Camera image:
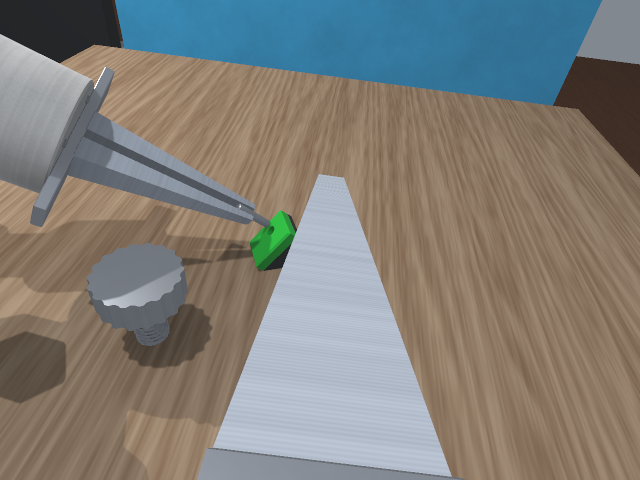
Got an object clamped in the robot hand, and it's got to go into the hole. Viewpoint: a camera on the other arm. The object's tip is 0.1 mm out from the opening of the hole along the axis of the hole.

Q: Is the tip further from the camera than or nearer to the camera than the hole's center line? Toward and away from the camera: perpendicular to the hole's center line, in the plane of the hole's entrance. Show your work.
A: Tip at (267, 224), hole at (270, 230)
Gap along the axis ≈ 0.1 mm
Pushed straight in, it lands at (268, 224)
Its miss has a component of 5.5 px further from the camera
Scale that way ≈ 0.76 px/mm
Offset = 5.5 / 0.76 = 7.2 mm
Answer: further

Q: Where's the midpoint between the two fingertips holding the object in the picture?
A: (251, 215)

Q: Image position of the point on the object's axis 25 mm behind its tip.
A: (241, 209)

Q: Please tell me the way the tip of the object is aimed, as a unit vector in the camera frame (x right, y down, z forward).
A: [0.65, 0.39, 0.65]
